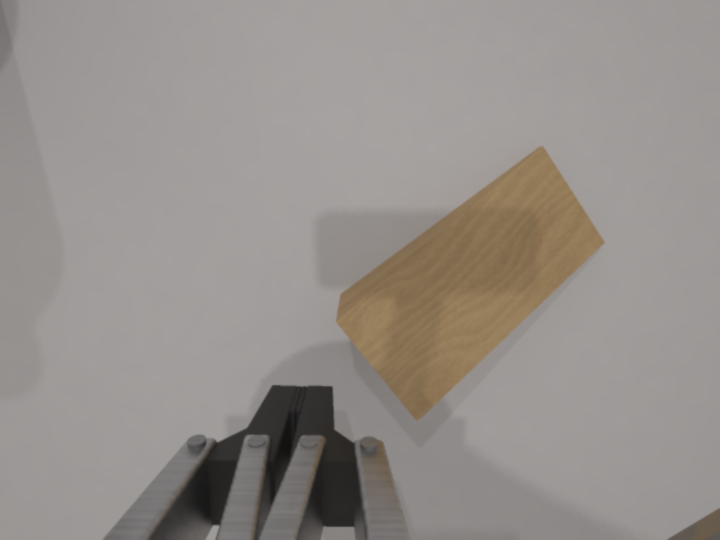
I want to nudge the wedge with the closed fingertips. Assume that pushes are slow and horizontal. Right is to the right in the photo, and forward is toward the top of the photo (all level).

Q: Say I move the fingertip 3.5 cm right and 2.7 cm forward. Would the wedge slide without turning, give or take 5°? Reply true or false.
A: true

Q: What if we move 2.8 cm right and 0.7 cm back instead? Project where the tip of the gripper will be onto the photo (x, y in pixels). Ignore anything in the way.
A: (385, 428)

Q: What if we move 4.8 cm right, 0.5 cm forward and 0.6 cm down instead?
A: (439, 388)
